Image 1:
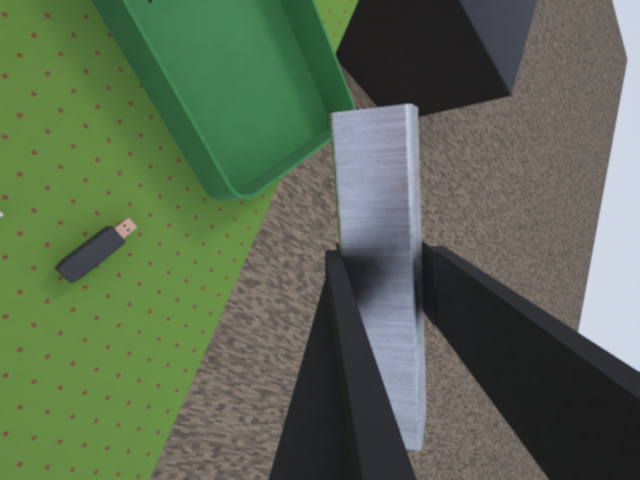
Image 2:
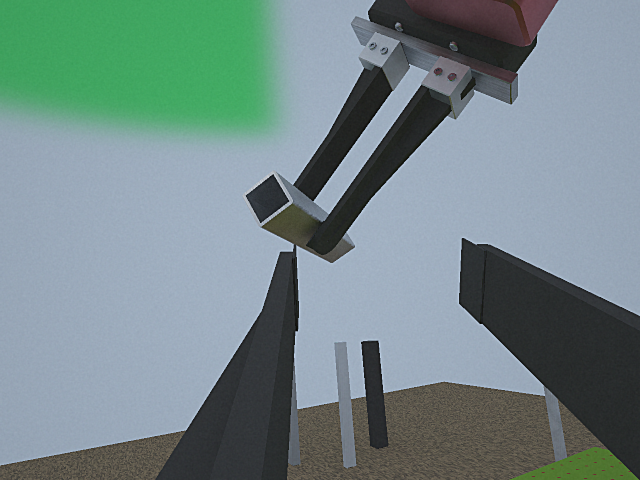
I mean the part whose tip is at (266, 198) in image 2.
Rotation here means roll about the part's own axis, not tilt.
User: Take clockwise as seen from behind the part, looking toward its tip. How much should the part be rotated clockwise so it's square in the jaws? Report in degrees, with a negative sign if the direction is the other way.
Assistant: 20
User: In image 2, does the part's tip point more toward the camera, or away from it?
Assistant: toward
